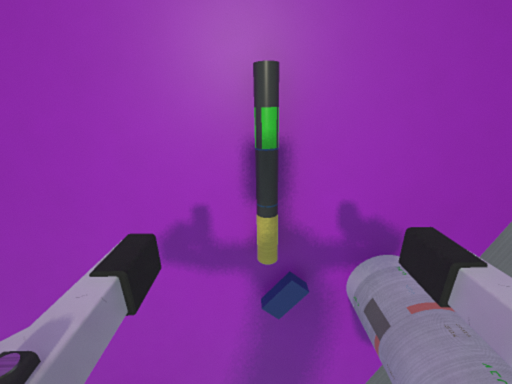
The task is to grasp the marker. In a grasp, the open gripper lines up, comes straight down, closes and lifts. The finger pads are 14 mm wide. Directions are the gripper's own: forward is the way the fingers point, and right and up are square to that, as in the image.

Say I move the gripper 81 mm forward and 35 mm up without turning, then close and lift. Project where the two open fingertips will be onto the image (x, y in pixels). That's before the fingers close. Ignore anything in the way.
(196, 135) and (339, 132)

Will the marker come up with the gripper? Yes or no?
Yes

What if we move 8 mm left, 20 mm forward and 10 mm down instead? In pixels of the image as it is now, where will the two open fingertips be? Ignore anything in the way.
(162, 244) and (356, 239)

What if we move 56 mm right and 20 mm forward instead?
(293, 223) and (492, 219)

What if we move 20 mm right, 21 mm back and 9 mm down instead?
(202, 313) and (497, 305)

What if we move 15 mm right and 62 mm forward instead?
(219, 194) and (367, 191)

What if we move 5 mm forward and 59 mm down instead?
(181, 347) and (372, 342)

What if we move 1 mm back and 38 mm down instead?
(172, 325) and (386, 319)

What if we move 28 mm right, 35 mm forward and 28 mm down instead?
(238, 256) and (403, 252)
